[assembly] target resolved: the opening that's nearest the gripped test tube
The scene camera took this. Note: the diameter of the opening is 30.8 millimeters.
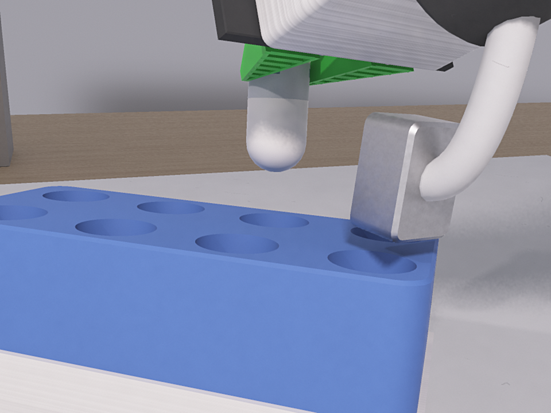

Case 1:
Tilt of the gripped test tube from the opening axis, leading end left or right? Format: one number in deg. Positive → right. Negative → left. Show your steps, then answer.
Leading end at (274, 171)
30 mm back along its center line: (277, 104)
If it were straight, that would be at (279, 104)
The difference has a component of 1.6 px left
At about 2.26 px/mm, that's 1.6 / 2.26 = 0.7 mm
Its rear end leans asin(0.7 / 30) = 1° that way, so its leading end points right
Answer: 1
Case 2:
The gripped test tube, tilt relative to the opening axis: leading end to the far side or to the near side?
near side
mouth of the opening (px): (274, 220)
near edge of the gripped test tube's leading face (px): (274, 172)
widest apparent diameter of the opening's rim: 70 px
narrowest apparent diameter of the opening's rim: 14 px
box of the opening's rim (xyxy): [239, 213, 309, 227]
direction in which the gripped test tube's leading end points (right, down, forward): [-0.04, 0.99, 0.12]
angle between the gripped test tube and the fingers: 70 degrees
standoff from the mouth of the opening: 20.1 mm
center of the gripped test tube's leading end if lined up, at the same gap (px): (277, 174)
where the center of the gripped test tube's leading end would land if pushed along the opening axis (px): (271, 215)
